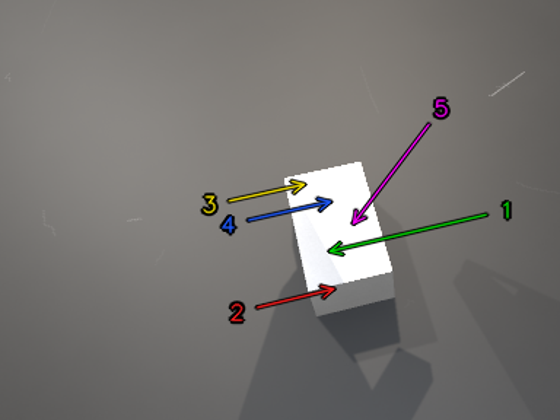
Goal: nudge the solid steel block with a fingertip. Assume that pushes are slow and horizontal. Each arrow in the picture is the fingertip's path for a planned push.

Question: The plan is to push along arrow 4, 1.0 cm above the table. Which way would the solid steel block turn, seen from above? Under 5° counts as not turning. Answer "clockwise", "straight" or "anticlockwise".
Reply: clockwise
